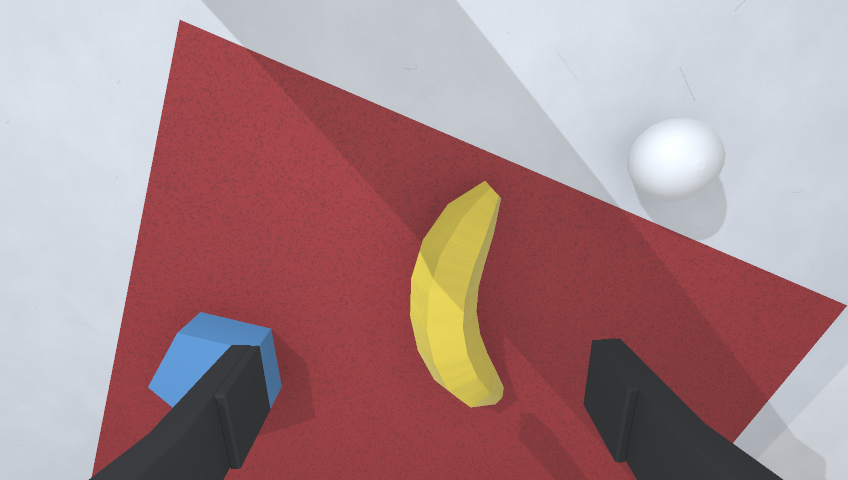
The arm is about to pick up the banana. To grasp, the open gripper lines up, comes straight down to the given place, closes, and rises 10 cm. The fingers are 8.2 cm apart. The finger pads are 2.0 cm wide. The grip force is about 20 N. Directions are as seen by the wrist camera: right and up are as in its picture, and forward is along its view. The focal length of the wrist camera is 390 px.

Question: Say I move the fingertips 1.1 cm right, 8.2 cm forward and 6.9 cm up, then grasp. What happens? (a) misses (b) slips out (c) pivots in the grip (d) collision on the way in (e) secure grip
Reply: a

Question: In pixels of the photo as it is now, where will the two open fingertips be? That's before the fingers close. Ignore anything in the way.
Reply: (361, 168) and (536, 165)
